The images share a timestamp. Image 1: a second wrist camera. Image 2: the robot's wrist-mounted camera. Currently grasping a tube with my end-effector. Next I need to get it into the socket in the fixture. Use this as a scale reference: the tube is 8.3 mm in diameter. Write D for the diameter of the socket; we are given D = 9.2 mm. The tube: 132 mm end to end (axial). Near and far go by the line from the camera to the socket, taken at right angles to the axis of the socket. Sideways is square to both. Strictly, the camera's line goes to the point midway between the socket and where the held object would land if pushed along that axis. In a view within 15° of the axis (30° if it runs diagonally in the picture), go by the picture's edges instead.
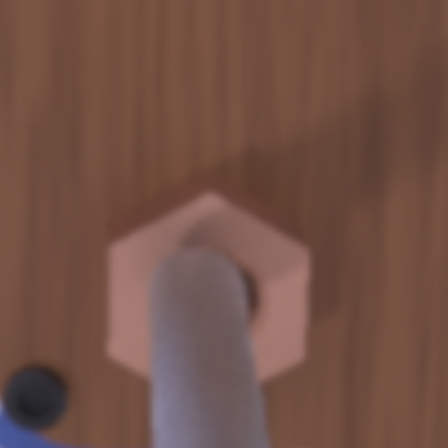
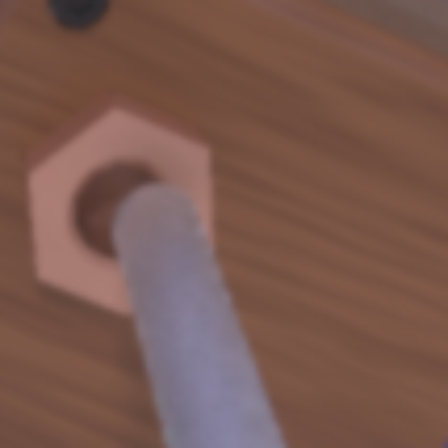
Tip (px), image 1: (195, 293)
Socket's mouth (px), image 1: (208, 303)
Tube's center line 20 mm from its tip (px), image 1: (204, 375)
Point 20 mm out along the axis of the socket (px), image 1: (213, 380)
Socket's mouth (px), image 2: (122, 214)
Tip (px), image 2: (156, 227)
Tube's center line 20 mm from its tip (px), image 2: (177, 297)
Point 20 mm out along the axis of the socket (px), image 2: (144, 279)
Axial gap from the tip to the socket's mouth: 5.0 mm
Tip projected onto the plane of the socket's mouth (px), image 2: (150, 212)
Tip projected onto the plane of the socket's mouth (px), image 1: (194, 276)
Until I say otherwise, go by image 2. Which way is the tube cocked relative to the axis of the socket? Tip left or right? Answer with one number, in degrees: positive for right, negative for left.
1.2
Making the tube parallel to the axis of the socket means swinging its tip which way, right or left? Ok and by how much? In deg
1.2 degrees left
